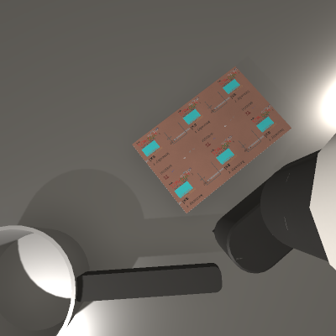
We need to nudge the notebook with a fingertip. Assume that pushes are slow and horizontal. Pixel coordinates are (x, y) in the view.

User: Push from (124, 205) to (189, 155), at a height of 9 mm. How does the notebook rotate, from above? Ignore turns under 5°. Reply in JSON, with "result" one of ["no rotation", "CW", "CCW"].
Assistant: {"result": "no rotation"}
